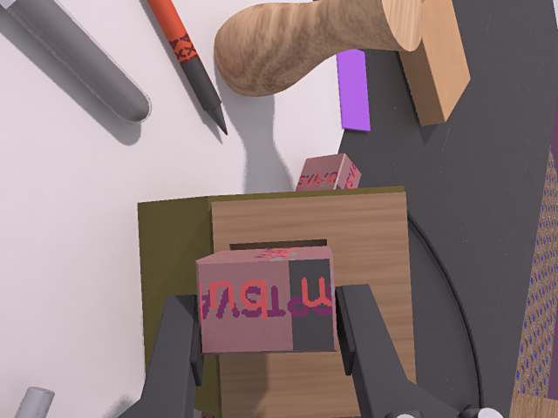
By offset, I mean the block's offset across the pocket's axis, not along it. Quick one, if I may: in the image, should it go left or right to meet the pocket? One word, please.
right
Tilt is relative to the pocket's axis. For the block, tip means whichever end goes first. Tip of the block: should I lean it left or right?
Left.
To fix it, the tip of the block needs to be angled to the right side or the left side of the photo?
It needs to be angled to the left side.
